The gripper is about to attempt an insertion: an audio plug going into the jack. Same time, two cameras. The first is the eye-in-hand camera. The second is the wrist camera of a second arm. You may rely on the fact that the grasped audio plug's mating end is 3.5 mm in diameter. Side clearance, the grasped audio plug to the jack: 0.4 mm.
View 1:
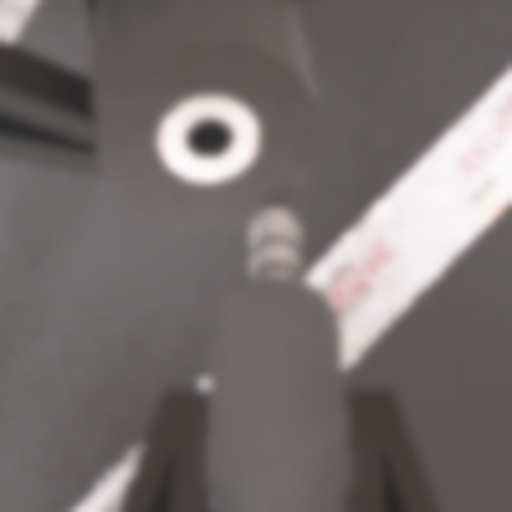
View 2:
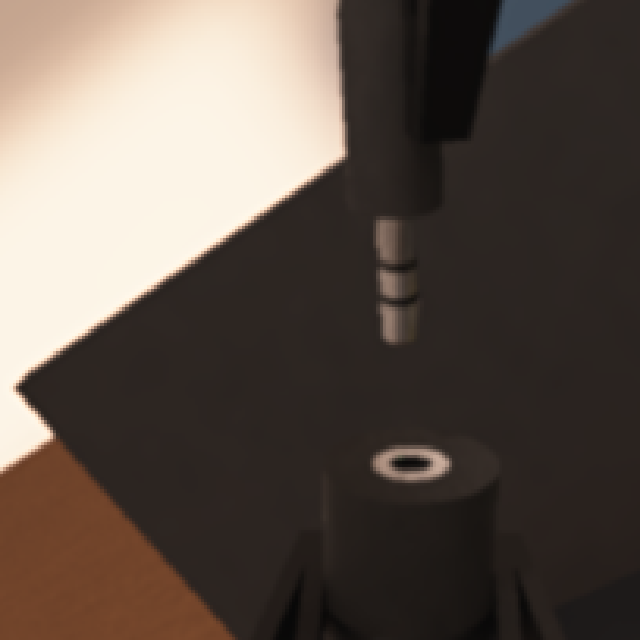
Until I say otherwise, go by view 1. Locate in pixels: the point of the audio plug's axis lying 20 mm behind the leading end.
(277, 381)
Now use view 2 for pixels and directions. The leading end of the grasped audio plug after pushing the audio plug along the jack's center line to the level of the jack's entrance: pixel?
(400, 447)
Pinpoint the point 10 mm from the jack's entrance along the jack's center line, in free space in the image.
(412, 368)
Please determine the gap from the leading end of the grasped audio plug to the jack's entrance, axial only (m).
0.0115
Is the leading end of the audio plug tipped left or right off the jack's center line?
right
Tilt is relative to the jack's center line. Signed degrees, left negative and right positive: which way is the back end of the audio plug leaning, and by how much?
-2°
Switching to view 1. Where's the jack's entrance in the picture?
(209, 138)
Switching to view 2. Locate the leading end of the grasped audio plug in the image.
(401, 339)
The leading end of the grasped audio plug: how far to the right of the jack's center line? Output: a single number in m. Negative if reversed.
-0.0011
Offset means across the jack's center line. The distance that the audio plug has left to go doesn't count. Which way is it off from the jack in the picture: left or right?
Left
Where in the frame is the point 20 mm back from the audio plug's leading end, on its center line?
(393, 137)
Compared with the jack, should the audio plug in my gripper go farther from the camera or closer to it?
It should go closer to the camera.
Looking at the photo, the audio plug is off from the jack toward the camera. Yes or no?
No
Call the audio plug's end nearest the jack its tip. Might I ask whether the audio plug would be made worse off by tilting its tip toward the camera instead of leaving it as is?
No
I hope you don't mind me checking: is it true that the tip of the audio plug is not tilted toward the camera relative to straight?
Yes
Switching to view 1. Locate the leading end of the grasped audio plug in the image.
(275, 226)
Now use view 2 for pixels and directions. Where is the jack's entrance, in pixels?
(411, 463)
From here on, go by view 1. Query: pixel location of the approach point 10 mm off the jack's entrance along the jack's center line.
(220, 212)
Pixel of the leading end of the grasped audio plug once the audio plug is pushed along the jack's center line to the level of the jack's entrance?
(259, 141)
